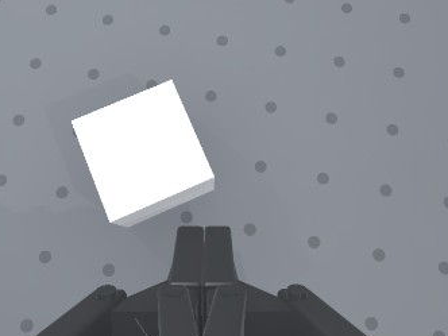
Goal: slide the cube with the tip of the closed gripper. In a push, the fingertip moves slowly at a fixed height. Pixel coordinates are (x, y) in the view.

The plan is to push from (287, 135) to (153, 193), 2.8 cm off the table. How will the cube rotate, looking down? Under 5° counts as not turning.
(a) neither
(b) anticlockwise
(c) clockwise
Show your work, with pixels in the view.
In the view, it goes mostly left.
The center of mass is at (148, 158). Projected to the push's height, it's at (143, 151).
The push's line passes below the center of mass.
Pushing left, below the center of mass, turns it clockwise.
Answer: c
